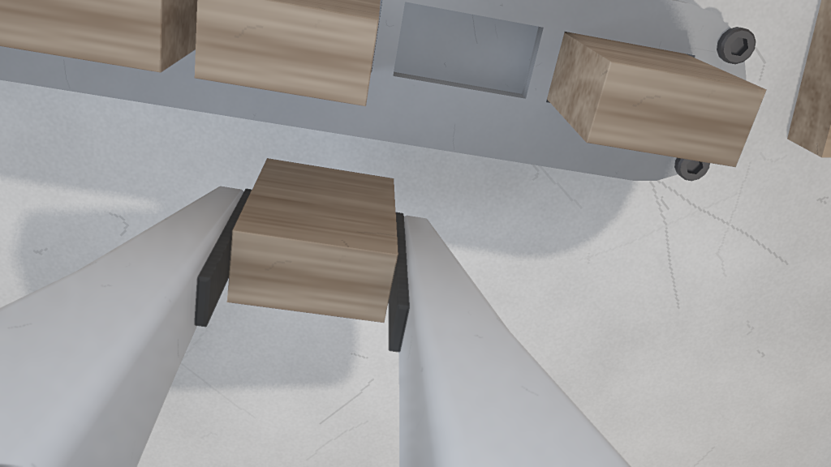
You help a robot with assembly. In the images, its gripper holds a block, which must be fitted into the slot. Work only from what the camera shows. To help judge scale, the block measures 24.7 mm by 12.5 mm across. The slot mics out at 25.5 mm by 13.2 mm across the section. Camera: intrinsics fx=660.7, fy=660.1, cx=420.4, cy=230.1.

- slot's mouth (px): [467, 52]
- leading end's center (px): [327, 197]
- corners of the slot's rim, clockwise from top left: [405, 1], [543, 27], [525, 98], [393, 76]
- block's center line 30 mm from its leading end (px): [313, 269]
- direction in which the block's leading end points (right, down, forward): [-0.06, -0.43, 0.90]
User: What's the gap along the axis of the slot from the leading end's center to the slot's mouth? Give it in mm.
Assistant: Can't tell exactly when looking along the axis: roughly 0 to 2 mm. A side view would help.
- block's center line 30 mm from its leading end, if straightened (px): [311, 269]
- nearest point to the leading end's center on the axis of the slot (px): [467, 52]
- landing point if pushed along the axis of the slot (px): [327, 196]
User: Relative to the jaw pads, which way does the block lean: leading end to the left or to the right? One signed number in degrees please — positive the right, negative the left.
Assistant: -1
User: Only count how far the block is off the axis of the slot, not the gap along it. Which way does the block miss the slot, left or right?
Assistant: left
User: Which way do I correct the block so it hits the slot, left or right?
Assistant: right
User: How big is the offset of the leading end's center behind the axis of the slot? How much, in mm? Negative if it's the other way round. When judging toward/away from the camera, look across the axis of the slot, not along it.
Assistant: +27.5
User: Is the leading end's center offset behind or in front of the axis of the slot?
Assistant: behind
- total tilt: 1°
